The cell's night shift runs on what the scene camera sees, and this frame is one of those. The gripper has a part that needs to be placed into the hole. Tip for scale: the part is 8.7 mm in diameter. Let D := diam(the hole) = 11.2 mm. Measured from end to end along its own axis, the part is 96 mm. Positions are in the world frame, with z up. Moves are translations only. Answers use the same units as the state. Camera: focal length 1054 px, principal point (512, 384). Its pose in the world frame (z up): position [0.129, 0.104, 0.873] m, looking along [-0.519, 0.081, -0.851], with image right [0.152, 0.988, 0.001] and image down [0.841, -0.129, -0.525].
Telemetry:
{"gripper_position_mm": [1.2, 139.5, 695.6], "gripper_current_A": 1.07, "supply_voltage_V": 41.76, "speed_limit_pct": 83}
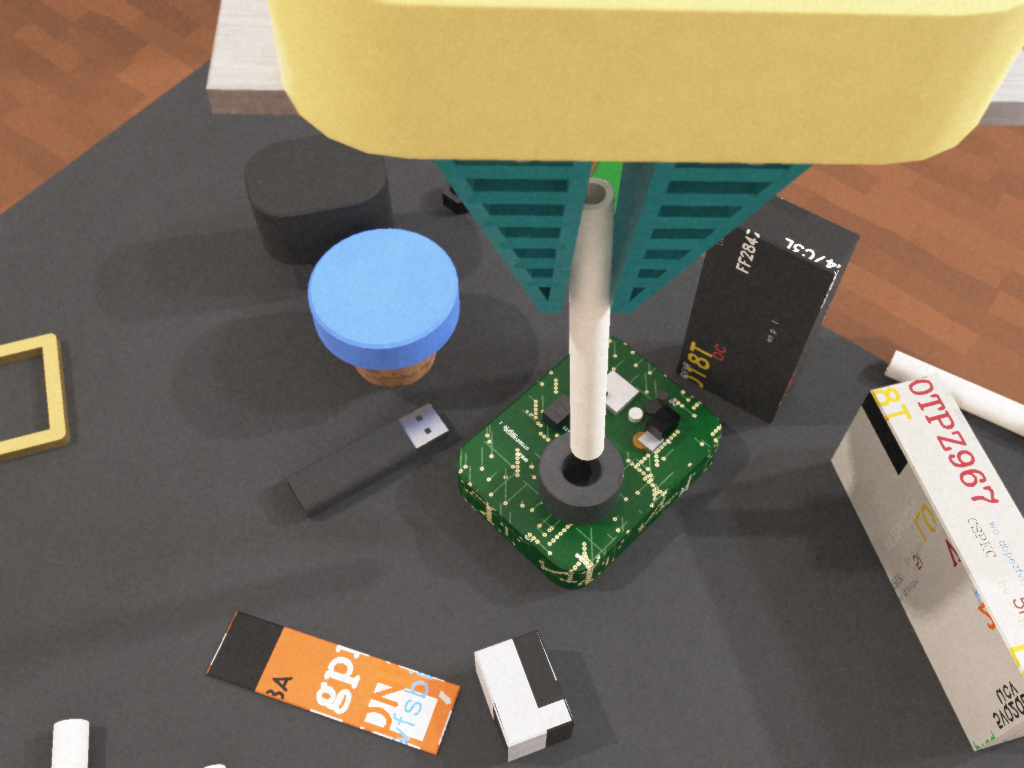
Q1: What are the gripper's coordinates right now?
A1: [1.2, 139.5, 695.6]

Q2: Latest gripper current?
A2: 1.07 A

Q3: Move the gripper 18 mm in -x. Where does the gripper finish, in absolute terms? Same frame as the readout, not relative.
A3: [-16.8, 139.5, 695.6]
